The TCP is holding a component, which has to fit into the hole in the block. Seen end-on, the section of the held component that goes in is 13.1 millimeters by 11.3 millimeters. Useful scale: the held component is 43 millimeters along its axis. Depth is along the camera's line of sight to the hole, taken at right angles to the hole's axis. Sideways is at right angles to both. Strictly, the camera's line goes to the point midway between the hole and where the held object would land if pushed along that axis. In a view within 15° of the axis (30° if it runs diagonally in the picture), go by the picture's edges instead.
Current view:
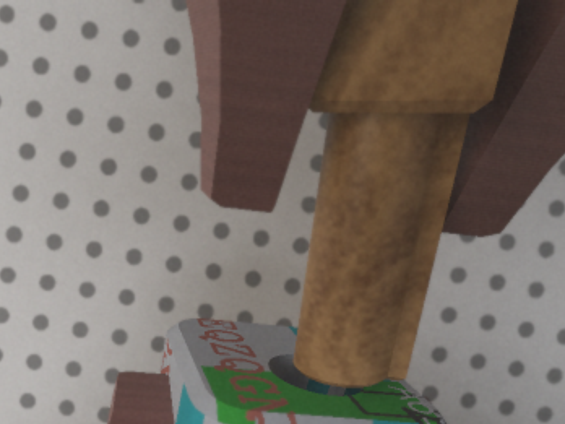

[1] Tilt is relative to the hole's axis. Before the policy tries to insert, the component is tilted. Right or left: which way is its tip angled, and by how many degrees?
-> Right, 7 degrees

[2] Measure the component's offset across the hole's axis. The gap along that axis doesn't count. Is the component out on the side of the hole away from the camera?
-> Yes

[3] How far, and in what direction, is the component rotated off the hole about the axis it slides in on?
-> 24 degrees clockwise

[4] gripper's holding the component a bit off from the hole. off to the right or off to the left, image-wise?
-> to the right

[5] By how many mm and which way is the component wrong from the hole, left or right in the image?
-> 2.6 mm right
